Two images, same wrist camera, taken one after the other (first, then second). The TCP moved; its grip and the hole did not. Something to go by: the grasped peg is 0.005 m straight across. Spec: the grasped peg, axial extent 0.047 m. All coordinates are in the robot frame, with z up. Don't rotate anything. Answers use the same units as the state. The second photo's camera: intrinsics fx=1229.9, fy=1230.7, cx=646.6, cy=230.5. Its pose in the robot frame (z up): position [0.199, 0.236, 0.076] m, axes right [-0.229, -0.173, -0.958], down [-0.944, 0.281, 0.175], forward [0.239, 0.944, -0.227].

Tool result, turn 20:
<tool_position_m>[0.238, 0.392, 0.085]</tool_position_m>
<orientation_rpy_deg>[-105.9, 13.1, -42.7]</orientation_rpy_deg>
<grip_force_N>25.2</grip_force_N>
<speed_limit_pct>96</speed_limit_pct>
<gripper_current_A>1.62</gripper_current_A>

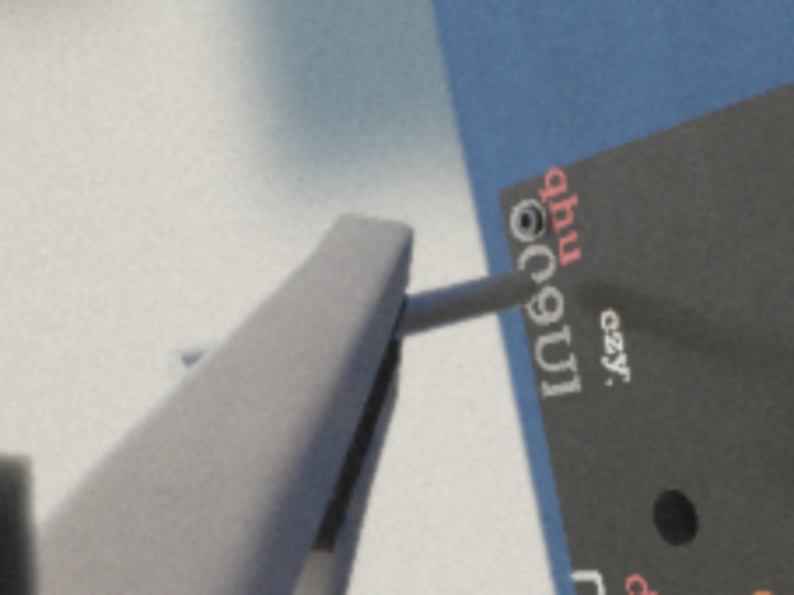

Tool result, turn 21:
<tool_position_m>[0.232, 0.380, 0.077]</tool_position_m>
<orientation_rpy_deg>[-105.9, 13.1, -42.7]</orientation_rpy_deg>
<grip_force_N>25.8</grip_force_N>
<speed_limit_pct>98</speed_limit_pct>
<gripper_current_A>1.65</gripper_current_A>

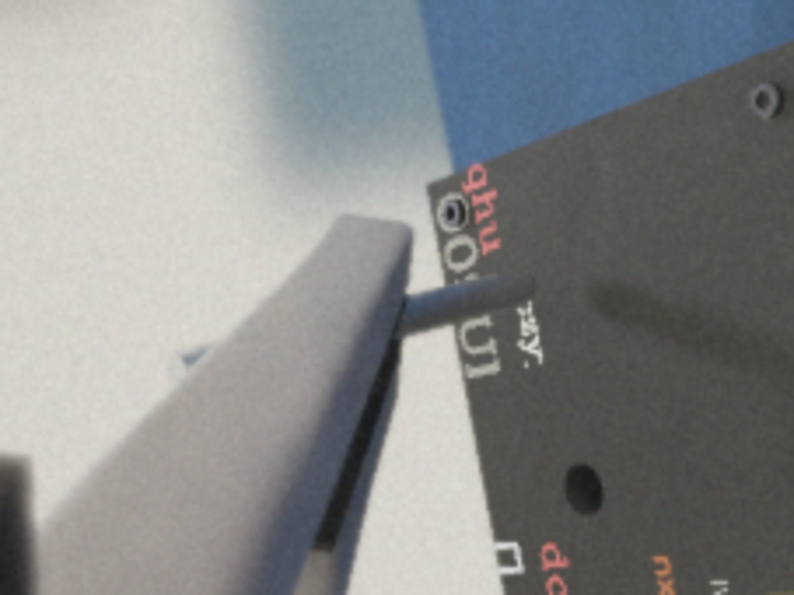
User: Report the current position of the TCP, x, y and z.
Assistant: [0.232, 0.380, 0.077]
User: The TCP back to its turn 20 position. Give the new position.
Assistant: [0.238, 0.392, 0.085]
